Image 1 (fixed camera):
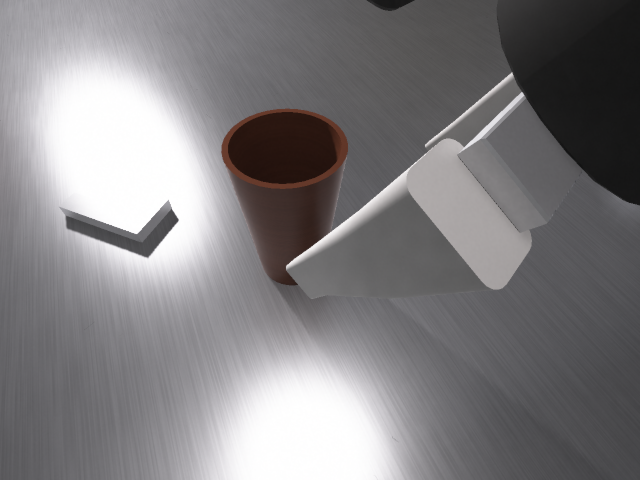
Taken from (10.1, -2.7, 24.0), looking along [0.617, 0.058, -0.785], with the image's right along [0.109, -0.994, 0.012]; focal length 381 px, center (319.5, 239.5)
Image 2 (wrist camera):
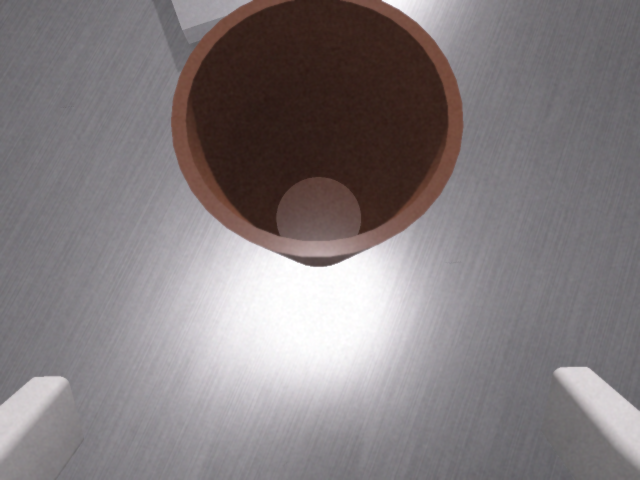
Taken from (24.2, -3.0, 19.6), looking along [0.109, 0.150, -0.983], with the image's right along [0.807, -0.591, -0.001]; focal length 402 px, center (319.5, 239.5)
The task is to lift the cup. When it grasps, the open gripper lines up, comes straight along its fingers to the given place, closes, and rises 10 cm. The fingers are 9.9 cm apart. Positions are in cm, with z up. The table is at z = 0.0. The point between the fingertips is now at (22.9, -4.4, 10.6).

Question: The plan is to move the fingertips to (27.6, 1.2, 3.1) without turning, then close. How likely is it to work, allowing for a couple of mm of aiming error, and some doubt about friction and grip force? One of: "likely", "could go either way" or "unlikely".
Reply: likely
